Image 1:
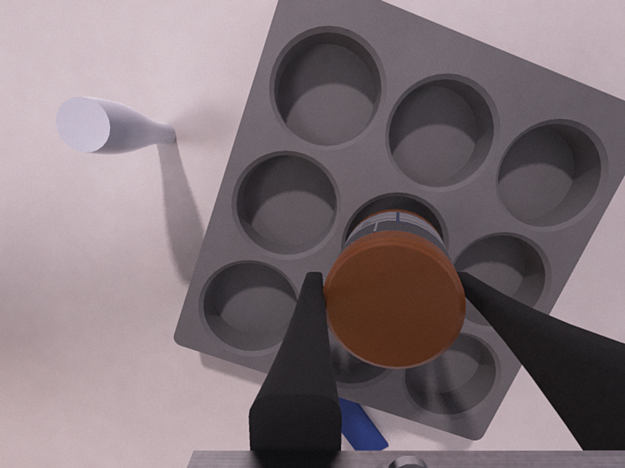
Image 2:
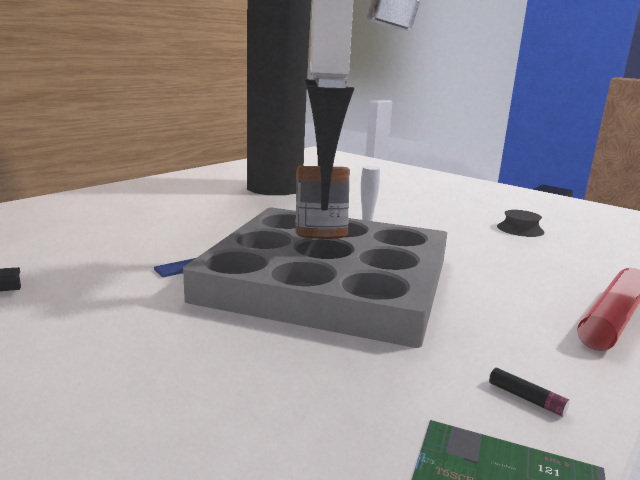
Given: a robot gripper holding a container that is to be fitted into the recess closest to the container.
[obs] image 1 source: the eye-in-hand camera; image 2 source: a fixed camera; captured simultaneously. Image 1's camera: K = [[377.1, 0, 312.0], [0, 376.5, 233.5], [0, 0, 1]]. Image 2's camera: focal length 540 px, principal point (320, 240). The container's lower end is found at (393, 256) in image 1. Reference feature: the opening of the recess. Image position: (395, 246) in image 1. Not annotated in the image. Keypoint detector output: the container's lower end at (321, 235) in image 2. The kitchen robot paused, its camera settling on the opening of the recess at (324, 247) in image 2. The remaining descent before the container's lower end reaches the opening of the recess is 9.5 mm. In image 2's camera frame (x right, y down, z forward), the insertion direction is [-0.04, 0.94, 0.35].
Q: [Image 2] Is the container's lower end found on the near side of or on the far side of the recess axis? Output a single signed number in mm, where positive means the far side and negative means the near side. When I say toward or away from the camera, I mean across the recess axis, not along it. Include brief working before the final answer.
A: Image 2: leading end at (321, 235), recess at (324, 247)
Image 1: leading end at (393, 256), recess at (395, 246)
Let g be the gap along the axis, d the offset away from image 2's camera, and s the offset to the right in image 2
s ≈ -2.6 mm
In image 2 it looks 9.7 mm out along the axis: 0.93 g + 0.36 d = 9.7
In image 1 it looks 3.2 mm out along the axis: 0.32 g - 0.67 d - 0.66 s = 3.2
Solving: g = 9.5 mm, d = 2.3 mm
Answer: +2.3
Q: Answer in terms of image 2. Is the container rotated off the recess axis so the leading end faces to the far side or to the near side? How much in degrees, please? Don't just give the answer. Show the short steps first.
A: If it were straight, the container would be seen about 70° from end-on
It's seen about 83° from end-on
Its tail end leans 83 - 70 = 13° to the far side, so its leading end points to the near side
Answer: near side, 13°
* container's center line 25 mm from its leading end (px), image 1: (392, 274)
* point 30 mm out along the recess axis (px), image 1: (411, 264)
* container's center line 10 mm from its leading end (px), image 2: (321, 223)
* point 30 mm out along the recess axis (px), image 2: (325, 213)
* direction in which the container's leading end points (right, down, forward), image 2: [-0.03, 0.99, 0.14]
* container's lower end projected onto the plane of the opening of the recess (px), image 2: (321, 246)
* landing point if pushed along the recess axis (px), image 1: (389, 250)
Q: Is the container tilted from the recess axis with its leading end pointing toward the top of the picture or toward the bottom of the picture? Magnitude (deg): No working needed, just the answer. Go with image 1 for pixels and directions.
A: 0°
